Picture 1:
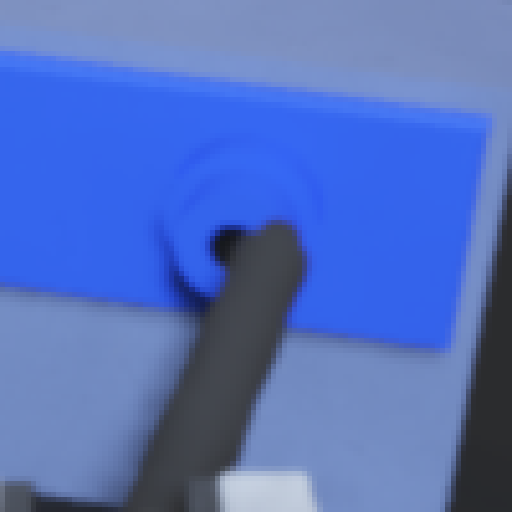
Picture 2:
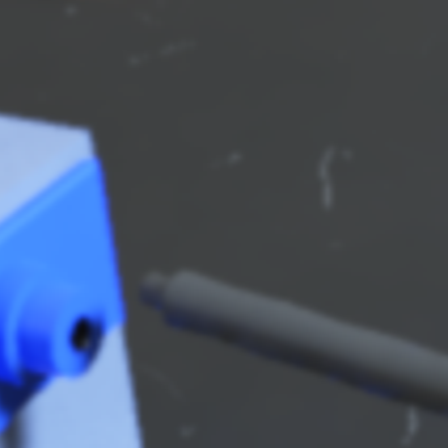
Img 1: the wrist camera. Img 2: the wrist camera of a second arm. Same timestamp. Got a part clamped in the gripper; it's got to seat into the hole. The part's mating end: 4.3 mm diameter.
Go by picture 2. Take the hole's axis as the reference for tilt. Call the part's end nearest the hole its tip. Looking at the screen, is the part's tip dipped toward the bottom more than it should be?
No
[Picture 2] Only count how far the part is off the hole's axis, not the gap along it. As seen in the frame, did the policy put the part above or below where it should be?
Above
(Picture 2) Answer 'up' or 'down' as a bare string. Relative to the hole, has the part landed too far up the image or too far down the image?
up
